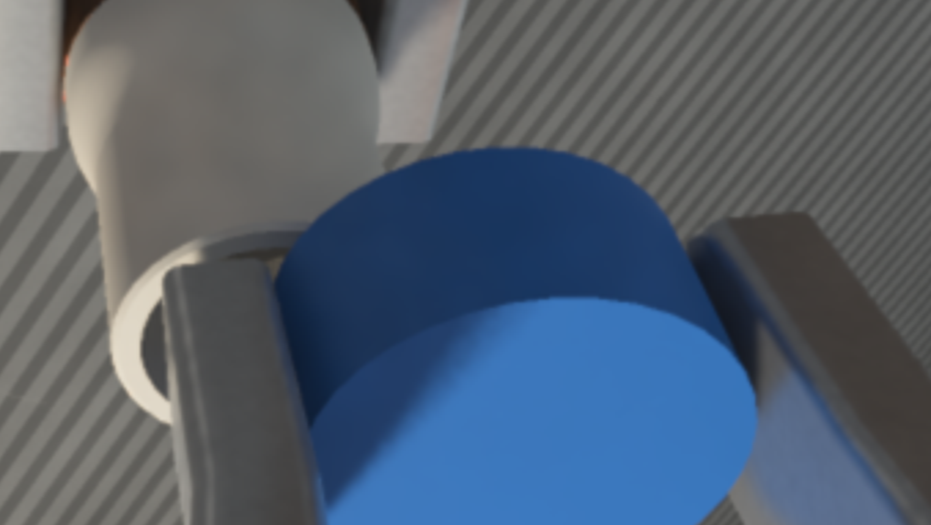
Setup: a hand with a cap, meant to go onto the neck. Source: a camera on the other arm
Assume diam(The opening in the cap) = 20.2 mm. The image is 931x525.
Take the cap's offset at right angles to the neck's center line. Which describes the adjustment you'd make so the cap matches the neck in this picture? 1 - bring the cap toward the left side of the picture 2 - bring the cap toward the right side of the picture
1

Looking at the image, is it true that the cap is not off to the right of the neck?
No

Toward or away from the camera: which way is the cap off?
Toward the camera

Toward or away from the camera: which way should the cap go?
Away from the camera

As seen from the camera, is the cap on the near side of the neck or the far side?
near
